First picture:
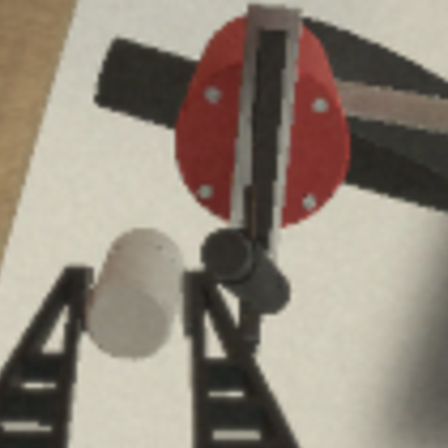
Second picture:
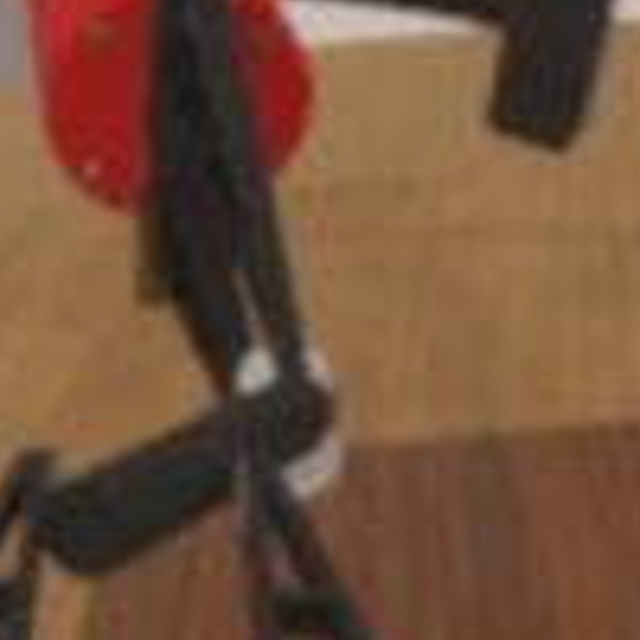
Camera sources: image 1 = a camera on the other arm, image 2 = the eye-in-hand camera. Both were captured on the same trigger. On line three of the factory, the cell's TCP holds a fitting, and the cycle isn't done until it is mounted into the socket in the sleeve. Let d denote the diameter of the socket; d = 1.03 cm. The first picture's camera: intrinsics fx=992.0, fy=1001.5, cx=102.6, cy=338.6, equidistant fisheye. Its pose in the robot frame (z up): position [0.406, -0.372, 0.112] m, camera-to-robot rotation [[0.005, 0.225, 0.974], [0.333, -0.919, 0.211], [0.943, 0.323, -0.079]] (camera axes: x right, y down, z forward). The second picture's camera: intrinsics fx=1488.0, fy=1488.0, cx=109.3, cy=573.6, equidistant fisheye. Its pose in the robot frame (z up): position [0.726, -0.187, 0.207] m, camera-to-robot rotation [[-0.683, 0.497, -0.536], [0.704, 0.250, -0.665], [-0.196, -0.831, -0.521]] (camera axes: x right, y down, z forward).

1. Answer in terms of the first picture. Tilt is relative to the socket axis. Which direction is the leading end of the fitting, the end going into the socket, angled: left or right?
left

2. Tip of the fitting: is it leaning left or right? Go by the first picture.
Left.

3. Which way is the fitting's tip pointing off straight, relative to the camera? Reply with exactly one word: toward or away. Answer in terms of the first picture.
toward

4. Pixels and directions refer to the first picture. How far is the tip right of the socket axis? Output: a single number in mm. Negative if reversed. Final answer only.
+13.9

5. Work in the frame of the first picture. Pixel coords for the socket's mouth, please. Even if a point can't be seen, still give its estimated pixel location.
(145, 265)

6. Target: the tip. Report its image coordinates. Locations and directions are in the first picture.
(224, 251)

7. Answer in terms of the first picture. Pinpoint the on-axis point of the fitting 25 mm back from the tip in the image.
(246, 271)

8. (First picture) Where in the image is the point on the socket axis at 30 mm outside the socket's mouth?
(162, 210)

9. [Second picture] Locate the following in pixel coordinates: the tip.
(307, 408)

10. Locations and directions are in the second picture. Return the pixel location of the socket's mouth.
(292, 457)

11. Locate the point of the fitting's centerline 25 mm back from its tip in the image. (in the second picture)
(222, 453)

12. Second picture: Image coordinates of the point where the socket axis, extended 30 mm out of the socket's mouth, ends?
(306, 576)

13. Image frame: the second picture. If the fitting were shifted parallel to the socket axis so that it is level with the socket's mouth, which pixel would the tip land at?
(303, 375)

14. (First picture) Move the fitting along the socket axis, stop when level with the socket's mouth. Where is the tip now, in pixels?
(221, 271)
